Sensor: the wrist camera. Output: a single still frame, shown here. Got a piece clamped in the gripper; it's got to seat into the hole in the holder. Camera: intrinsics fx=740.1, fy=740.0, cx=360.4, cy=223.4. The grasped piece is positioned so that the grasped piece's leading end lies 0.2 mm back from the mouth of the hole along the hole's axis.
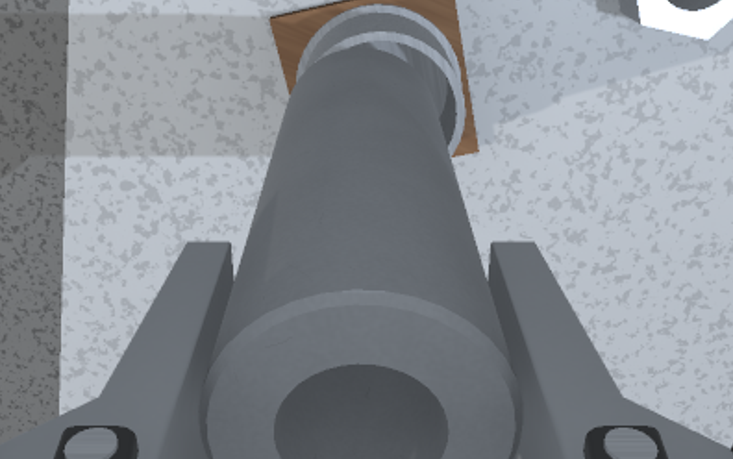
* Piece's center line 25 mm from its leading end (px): (361,158)
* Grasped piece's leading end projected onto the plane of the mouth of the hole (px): (360,122)
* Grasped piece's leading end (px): (360,122)
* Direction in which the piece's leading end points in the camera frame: [0.00, -0.44, 0.90]
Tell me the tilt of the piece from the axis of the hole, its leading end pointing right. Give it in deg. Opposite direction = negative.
0
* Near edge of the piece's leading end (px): (357,47)
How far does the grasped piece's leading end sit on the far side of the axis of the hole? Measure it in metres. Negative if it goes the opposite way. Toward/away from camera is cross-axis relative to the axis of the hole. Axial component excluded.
0.001
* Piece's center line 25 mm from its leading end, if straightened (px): (360,158)
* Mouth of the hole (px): (380,117)
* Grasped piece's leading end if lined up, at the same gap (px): (380,117)
